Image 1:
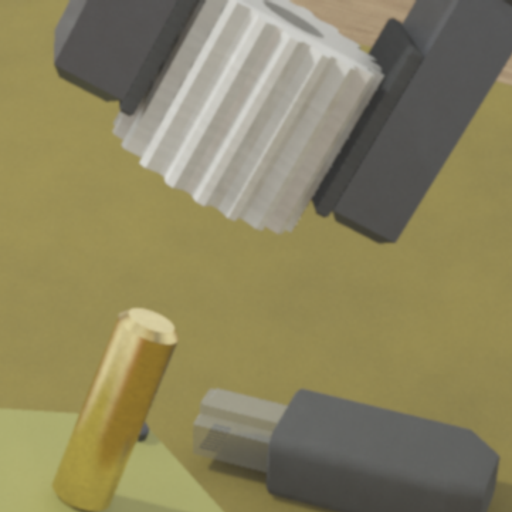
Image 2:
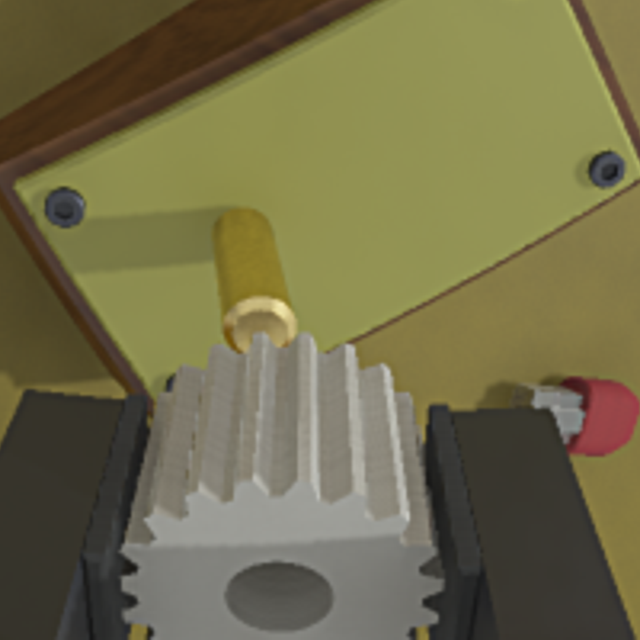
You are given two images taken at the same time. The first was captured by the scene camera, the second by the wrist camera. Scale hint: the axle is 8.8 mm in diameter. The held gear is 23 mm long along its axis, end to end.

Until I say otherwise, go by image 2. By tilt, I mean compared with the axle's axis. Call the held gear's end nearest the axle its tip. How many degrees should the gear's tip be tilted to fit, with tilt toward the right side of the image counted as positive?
-8°
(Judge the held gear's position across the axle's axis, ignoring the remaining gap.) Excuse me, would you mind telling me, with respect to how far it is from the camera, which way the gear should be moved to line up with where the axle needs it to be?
Nearer the camera
